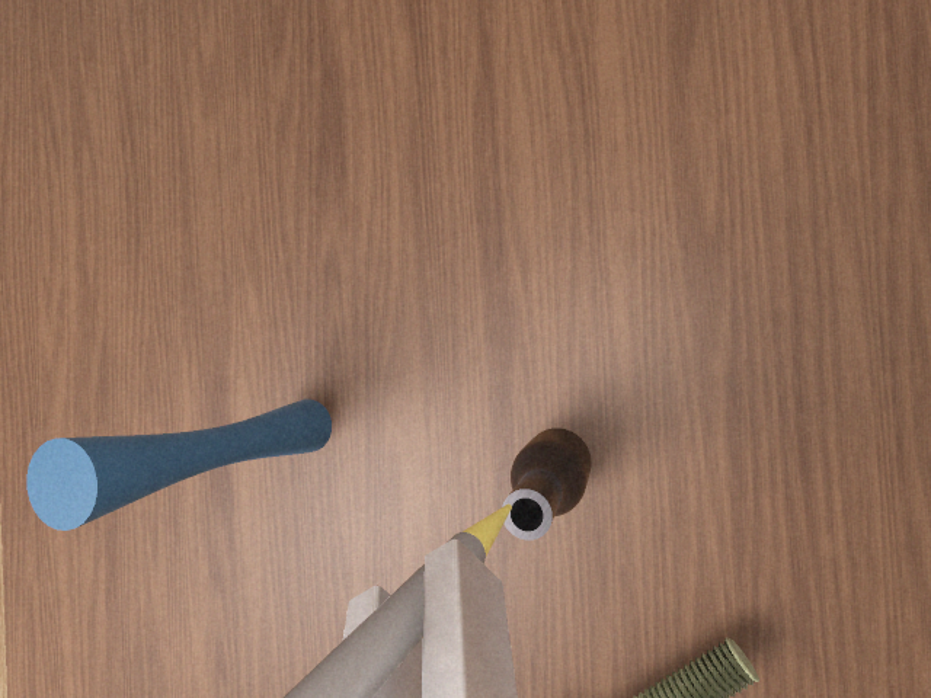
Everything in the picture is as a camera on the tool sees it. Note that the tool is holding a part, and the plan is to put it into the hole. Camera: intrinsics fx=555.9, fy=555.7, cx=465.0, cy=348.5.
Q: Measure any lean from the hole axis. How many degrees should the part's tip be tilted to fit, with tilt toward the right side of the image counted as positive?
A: -8°
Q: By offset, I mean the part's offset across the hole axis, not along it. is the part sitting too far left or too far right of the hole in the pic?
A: too far left
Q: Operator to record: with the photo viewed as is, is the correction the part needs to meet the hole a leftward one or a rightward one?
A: Rightward
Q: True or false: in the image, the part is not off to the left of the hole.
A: False
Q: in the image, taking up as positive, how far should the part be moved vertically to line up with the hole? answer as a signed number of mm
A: -5.6 mm
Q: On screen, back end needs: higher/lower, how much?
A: Higher, 6°
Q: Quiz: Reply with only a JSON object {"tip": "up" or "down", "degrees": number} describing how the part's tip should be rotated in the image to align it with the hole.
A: {"tip": "down", "degrees": 6}
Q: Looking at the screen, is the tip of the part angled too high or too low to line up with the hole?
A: Too high
